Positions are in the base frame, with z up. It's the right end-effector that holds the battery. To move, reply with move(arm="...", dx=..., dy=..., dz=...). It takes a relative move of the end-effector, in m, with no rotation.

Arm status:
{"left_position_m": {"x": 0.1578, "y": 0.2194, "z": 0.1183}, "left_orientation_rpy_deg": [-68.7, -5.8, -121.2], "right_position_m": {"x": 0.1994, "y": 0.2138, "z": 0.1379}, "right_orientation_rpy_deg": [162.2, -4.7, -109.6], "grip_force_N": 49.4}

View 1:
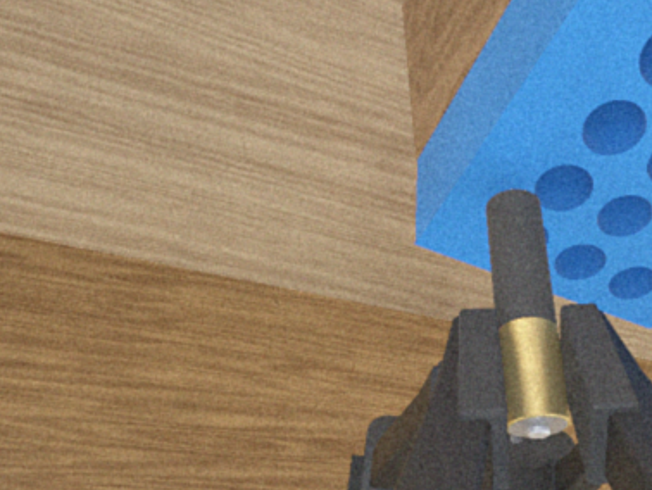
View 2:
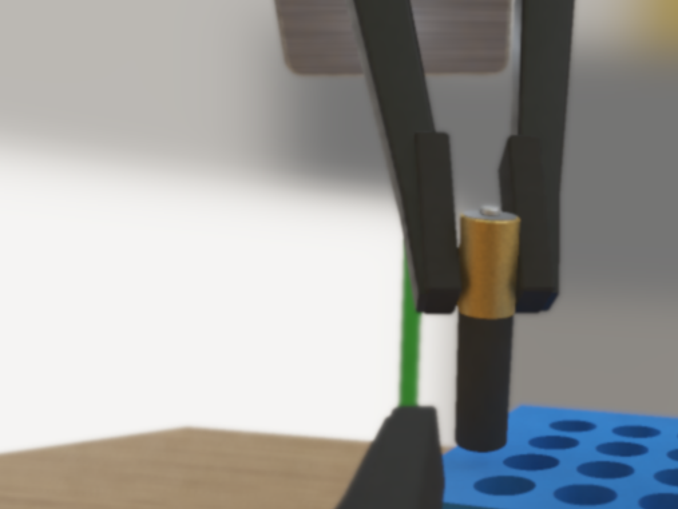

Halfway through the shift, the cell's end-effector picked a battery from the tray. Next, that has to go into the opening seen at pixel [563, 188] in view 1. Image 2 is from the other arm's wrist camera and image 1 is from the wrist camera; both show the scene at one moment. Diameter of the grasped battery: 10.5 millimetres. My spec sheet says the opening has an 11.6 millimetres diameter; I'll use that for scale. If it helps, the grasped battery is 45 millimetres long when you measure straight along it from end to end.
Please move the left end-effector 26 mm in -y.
move(arm="left", dx=0.0000, dy=-0.0260, dz=0.0000)
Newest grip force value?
49.4 N
